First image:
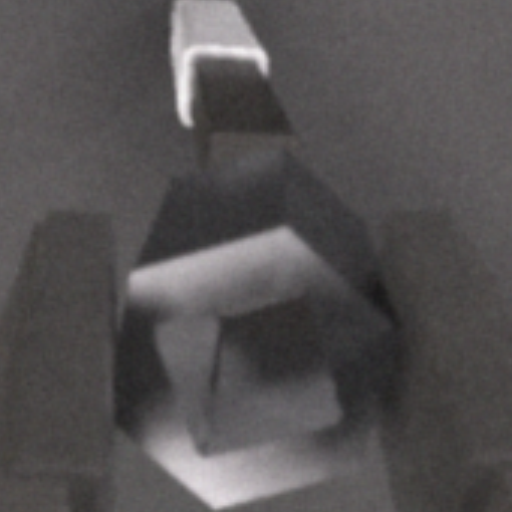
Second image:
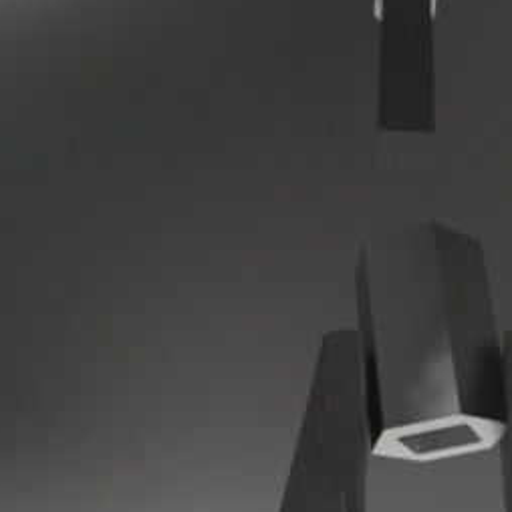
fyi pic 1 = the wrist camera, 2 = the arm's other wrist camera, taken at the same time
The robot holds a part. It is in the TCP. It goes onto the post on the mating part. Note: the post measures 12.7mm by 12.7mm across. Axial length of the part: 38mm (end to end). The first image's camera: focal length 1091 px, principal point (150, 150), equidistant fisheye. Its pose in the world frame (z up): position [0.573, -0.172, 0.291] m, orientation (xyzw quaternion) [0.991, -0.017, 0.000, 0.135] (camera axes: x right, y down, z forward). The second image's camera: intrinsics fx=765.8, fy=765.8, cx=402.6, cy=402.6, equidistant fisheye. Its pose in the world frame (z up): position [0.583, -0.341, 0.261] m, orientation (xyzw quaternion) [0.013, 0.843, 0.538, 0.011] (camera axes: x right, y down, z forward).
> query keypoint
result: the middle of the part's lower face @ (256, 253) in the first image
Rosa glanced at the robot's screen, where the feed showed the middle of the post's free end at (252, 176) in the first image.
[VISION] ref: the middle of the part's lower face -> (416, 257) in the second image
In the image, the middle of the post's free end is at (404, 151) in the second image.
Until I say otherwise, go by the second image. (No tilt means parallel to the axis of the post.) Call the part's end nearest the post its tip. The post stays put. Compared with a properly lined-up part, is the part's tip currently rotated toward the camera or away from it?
The tip is rotated 5° toward the camera.
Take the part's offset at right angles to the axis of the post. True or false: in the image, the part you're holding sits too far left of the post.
False
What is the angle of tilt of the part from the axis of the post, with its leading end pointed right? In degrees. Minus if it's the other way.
-6
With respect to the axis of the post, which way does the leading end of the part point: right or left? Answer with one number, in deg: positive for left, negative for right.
6
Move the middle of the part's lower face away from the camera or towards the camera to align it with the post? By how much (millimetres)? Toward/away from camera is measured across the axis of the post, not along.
Away, 0.4 mm
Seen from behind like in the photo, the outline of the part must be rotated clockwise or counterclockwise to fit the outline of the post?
clockwise
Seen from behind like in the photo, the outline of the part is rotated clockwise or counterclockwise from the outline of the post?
counterclockwise
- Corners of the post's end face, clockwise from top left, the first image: (211, 131), (300, 136), (292, 221), (205, 216)
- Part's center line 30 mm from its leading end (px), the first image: (251, 343)
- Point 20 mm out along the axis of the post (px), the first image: (267, 223)
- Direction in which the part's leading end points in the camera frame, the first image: [0.11, -0.18, 0.98]
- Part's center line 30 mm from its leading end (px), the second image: (435, 399)
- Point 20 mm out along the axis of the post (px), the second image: (404, 221)
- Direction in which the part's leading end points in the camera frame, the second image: [-0.11, -0.93, 0.34]
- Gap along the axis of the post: 29.4 mm
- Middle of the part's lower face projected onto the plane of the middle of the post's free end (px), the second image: (415, 150)
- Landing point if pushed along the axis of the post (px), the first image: (236, 179)
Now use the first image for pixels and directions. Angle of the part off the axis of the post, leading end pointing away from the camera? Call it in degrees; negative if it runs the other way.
7
